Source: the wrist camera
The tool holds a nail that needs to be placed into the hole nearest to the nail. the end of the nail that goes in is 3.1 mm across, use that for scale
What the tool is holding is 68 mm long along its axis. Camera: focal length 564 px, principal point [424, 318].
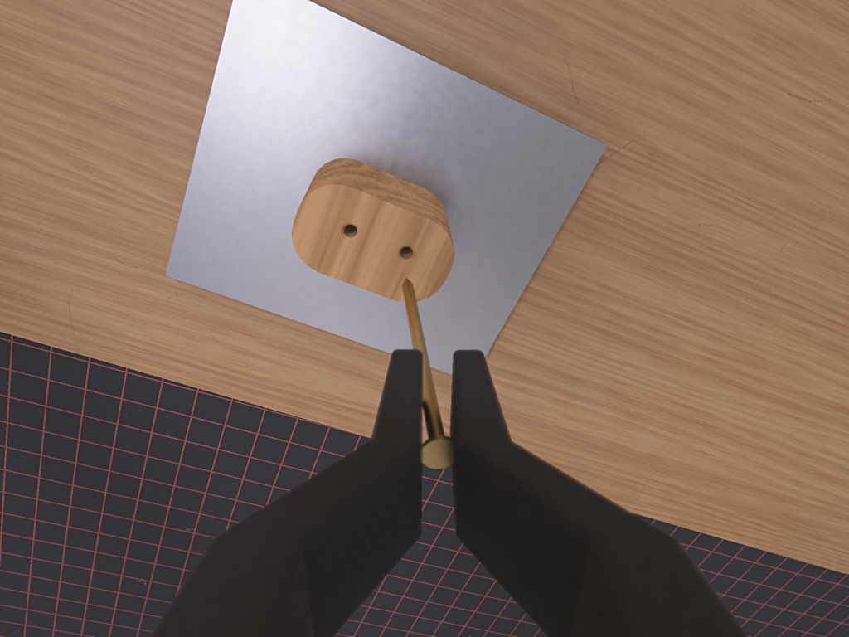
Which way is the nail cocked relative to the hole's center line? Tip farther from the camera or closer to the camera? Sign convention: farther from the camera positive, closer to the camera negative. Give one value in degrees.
-1

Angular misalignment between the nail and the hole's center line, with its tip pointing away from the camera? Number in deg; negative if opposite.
-1

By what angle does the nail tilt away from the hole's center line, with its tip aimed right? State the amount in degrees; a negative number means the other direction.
-4

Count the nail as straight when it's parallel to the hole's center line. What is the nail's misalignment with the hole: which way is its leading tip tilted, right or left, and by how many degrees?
Left, 4 degrees

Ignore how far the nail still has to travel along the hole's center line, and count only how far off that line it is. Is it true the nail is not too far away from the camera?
No

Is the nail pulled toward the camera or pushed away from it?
pushed

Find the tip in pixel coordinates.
[406, 278]

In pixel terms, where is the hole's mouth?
[406, 253]

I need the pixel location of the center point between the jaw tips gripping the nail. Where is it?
[436, 397]

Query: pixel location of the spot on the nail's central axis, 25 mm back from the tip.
[415, 325]

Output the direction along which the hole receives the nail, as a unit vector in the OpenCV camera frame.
[-0.04, -0.49, 0.87]

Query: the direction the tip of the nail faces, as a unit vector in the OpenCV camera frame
[-0.11, -0.50, 0.86]

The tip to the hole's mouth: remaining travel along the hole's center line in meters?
0.0083 m

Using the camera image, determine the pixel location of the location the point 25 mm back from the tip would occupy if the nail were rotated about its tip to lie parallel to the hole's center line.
[407, 323]

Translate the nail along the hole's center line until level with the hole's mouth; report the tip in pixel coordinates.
[405, 266]
